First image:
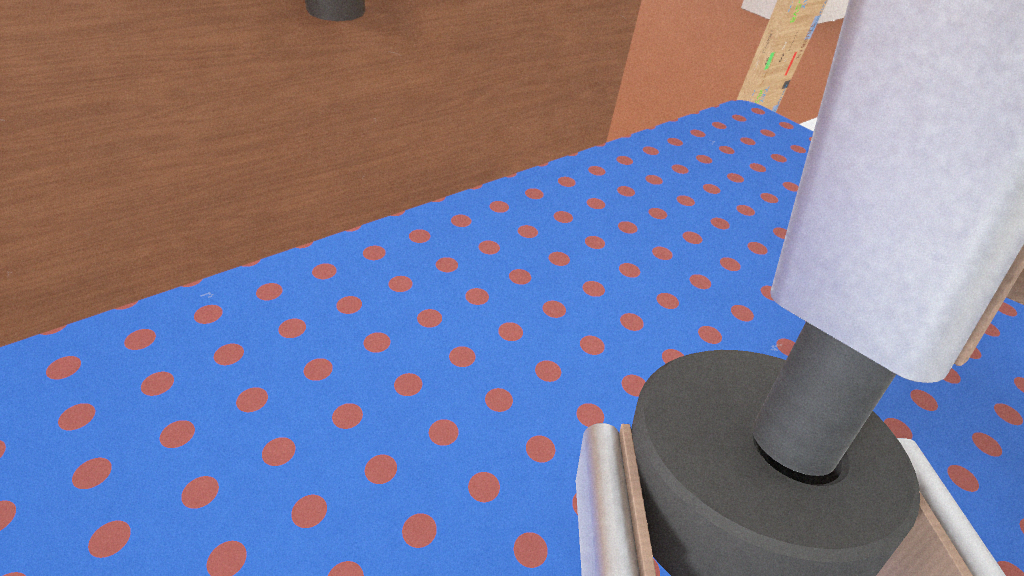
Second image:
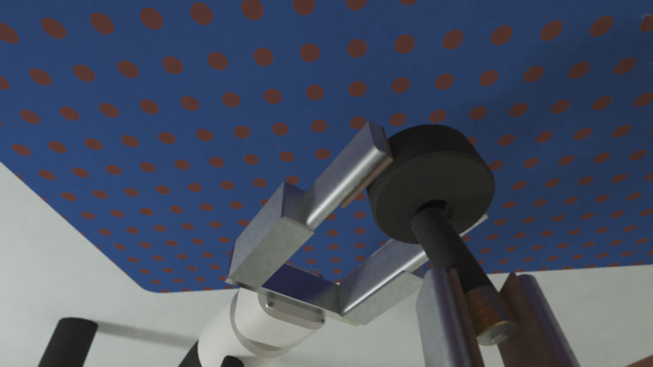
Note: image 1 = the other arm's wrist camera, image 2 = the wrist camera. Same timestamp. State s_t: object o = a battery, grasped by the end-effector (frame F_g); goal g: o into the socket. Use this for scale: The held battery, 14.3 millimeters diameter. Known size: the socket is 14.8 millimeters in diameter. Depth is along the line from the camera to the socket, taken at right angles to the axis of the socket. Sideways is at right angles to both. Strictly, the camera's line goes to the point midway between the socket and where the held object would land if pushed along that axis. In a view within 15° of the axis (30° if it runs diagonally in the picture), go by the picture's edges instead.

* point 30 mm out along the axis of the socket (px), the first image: (863, 317)
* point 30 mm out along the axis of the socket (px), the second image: (460, 273)
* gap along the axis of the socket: 3.0 mm
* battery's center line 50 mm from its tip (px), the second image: (498, 335)
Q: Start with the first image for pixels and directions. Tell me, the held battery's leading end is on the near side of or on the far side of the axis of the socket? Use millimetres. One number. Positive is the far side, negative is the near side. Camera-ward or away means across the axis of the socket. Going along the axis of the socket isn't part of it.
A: -3.7
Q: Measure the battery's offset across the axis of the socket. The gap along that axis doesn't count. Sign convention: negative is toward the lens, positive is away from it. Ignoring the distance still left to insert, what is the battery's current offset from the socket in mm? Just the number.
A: -3.7
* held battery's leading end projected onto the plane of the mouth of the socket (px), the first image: (786, 456)
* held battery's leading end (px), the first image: (792, 445)
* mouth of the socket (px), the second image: (434, 214)
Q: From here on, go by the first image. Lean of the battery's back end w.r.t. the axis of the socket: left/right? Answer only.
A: right
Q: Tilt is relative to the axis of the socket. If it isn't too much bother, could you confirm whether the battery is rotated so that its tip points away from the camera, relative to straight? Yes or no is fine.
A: No
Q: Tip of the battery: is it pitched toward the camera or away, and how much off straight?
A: Toward, 8°
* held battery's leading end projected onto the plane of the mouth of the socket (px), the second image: (424, 214)
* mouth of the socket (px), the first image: (799, 447)
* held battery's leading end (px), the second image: (426, 219)
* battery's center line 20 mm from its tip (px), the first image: (844, 356)
